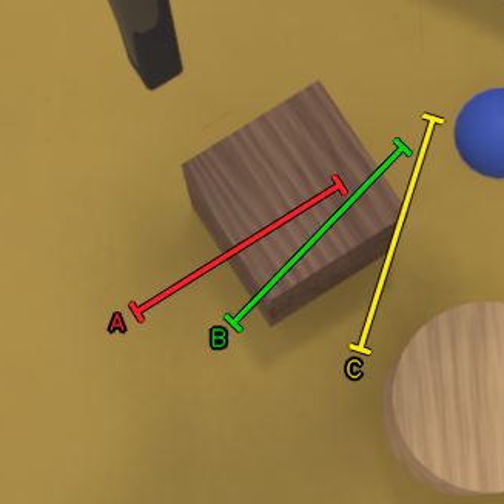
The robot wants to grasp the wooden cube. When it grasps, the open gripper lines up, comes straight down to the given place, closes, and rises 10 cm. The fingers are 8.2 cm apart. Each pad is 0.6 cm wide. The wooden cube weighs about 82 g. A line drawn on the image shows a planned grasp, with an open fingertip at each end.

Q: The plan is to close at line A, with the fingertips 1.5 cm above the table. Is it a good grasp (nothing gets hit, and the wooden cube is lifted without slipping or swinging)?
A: No.
